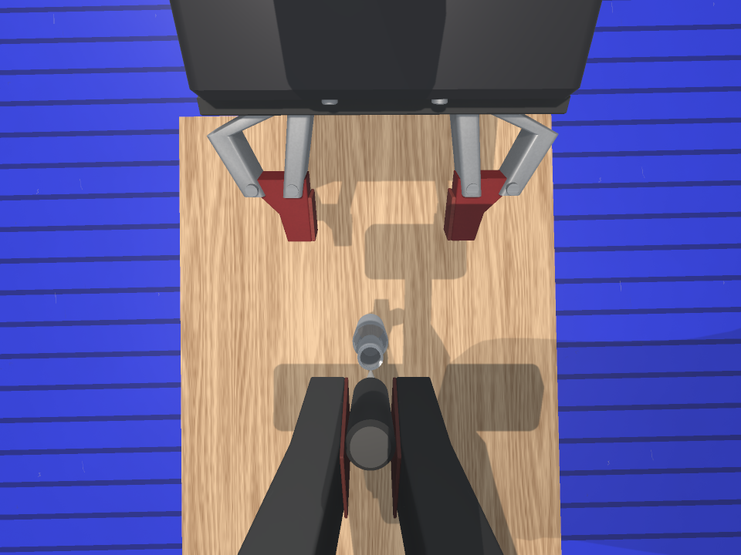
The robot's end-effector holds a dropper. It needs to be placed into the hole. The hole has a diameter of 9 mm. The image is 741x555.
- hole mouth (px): [370, 357]
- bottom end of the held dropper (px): [370, 372]
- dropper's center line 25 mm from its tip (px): [370, 391]
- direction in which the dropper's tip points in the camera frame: [0.00, 0.02, 1.00]

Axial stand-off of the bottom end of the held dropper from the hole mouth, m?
Unclear from nearly end-on: roughly 0.0270 to 0.0460 m. A look from the side would help.
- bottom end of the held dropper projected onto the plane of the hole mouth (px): [370, 353]

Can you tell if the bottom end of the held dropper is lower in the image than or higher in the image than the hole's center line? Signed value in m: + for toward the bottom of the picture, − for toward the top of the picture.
-0.0017

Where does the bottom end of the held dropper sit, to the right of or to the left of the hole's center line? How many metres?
right, 0.0001 m

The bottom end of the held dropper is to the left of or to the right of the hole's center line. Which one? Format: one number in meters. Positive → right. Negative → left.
0.0001
